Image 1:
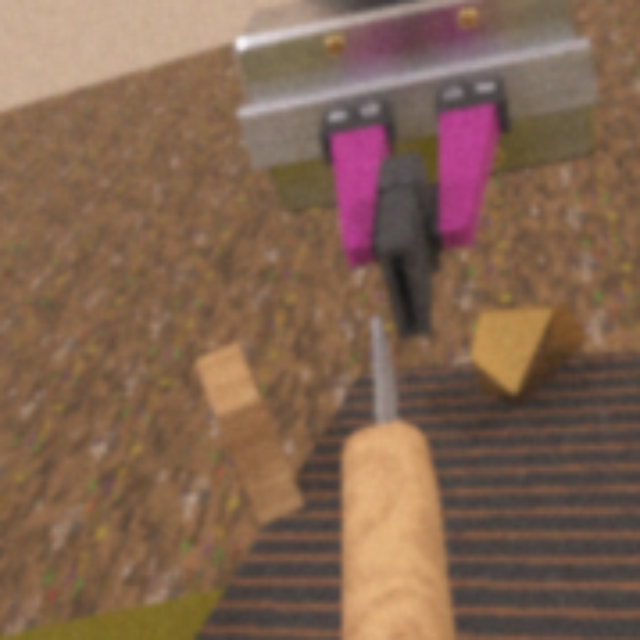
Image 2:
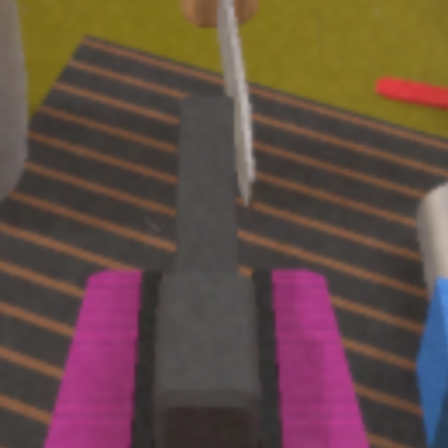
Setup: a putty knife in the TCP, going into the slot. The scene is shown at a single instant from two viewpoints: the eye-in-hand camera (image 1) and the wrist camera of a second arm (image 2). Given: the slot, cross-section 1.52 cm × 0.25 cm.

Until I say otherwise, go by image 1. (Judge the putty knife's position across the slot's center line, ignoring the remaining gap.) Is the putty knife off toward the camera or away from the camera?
away from the camera

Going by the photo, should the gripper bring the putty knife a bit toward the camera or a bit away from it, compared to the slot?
A bit toward the camera, 7.7 mm.

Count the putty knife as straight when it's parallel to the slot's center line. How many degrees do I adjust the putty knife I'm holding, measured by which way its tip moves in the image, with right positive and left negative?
4.2°

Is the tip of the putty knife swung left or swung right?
It's swung left.

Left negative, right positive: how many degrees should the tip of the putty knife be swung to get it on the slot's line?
4.2°

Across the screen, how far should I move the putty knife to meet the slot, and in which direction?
3.5 mm to the right
